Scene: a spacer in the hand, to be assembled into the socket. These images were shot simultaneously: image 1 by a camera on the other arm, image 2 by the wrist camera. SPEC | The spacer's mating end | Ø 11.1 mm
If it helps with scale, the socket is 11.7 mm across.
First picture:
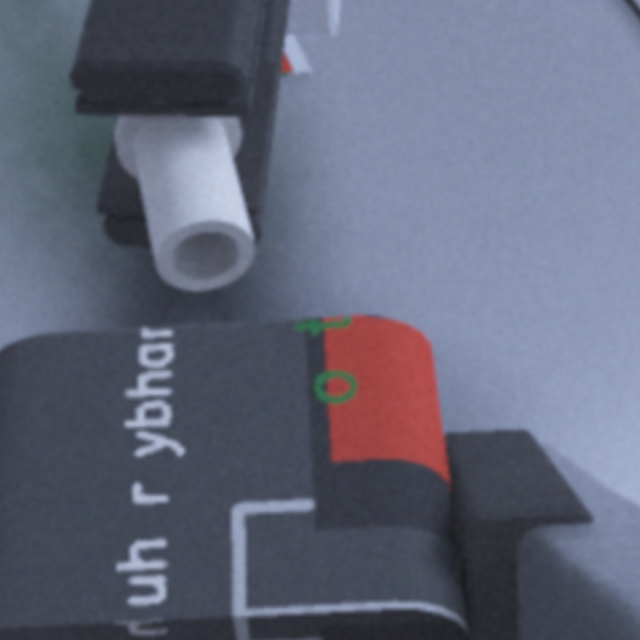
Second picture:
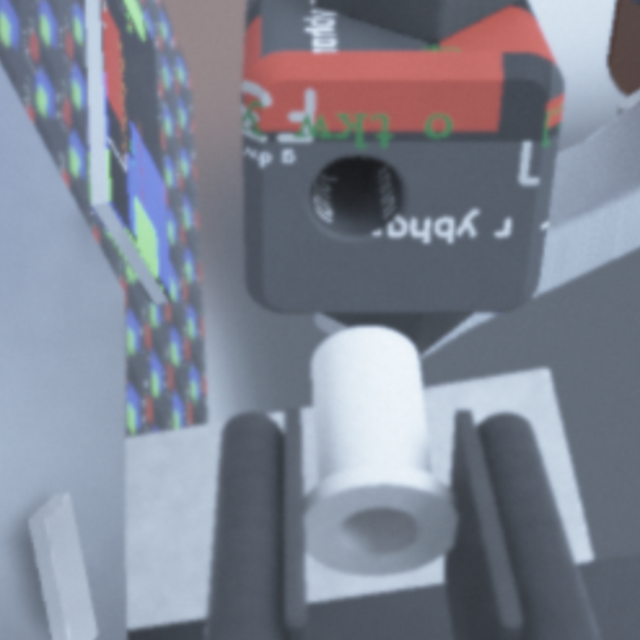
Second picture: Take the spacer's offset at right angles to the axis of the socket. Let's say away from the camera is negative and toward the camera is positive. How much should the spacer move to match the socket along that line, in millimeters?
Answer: +2.8 mm

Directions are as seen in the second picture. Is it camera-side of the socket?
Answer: No.

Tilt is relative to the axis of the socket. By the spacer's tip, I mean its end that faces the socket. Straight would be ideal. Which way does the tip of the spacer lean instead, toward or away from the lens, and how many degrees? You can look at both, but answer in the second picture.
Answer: Toward the lens, 10°

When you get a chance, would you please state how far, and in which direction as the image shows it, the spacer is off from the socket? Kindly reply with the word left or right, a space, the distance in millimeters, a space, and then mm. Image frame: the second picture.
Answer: left 1.0 mm

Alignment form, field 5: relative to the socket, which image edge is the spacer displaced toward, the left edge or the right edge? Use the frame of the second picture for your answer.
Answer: Left edge
